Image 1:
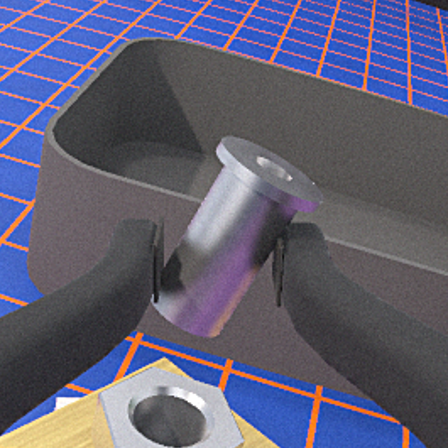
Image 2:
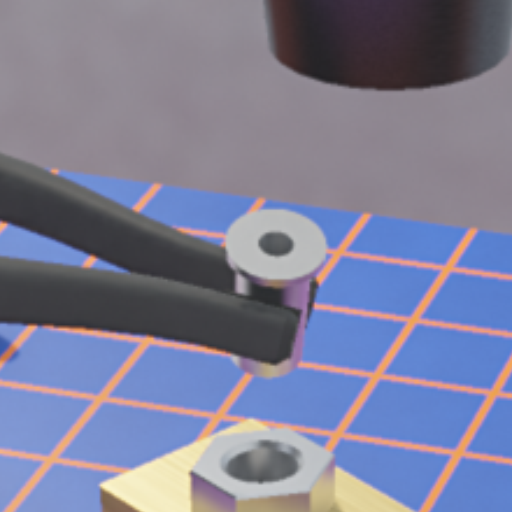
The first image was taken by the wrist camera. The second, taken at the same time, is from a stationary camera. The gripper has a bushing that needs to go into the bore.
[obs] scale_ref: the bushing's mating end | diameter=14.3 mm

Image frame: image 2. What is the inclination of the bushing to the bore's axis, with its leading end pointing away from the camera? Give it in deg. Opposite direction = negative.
+17.6
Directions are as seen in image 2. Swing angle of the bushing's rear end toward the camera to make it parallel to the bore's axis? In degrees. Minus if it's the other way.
-17.6
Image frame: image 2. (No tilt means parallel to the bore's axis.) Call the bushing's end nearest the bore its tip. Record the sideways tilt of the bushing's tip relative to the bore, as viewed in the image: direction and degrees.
Left, 4.8°
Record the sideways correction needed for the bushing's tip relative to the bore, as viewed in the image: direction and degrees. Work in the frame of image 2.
Right, 4.8°
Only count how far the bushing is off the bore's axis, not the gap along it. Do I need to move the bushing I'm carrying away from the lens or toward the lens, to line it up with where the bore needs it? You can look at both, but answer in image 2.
I need to move it toward the lens.
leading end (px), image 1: (185, 310)
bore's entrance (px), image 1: (171, 415)
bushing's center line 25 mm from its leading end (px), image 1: (258, 193)
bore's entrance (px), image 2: (262, 461)
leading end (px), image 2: (266, 351)
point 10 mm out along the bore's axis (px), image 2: (260, 418)
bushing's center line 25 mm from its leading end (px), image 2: (274, 262)
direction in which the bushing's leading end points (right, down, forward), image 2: [-0.17, 0.68, 0.71]
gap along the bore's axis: 24.1 mm
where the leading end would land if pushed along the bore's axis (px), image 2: (269, 455)
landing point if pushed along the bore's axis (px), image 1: (159, 409)
